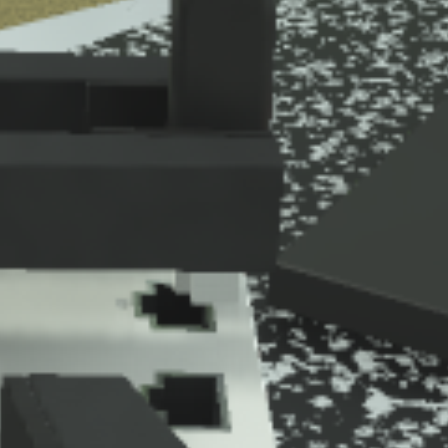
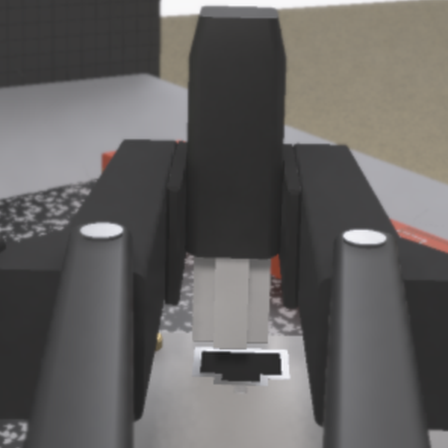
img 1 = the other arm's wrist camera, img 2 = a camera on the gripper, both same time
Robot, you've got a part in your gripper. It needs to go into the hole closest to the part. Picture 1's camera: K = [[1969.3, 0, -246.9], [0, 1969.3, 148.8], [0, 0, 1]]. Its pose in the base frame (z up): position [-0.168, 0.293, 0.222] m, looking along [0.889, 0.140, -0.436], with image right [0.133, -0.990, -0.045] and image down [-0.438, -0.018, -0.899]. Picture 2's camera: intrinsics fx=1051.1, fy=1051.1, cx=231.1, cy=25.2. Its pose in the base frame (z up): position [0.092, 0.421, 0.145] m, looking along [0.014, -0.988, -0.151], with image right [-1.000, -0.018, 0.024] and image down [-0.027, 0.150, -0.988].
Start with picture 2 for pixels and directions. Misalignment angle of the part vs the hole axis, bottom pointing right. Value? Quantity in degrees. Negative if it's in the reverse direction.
0
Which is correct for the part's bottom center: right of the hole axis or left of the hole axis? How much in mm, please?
left, 2 mm
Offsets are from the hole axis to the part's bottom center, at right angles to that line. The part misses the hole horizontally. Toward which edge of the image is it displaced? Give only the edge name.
left
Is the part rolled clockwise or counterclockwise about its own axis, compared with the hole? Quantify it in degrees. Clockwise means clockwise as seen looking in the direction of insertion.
0°
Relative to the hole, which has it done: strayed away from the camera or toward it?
away
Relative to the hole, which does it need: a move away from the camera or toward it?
toward
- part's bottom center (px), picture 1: [211, 285]
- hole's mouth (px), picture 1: [180, 305]
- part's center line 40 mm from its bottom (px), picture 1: [221, 37]
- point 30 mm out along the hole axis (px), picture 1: [191, 124]
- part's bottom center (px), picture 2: [230, 333]
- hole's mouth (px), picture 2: [241, 363]
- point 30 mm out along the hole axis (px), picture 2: [246, 172]
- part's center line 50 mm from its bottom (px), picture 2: [238, 18]
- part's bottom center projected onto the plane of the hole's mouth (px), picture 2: [229, 349]
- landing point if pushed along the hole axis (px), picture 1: [210, 300]
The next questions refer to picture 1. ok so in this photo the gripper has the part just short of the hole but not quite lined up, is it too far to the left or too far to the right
too far to the right
